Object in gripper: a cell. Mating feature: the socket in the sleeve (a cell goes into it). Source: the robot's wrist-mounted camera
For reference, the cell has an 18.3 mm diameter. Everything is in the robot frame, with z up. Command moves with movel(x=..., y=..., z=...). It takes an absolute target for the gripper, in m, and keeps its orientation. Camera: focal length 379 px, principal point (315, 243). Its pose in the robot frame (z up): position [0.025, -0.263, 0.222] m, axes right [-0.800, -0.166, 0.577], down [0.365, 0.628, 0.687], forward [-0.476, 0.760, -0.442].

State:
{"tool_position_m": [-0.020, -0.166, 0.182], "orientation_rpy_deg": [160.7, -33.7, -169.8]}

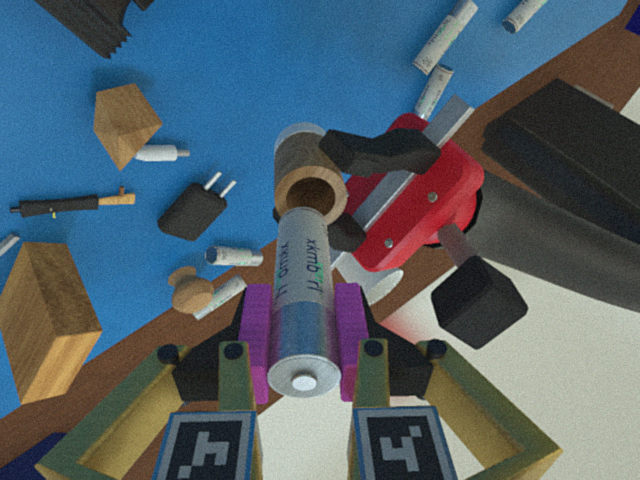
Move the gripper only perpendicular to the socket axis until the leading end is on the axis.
movel(x=-0.023, y=-0.174, z=0.182)
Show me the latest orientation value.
[160.7, -33.7, -169.8]
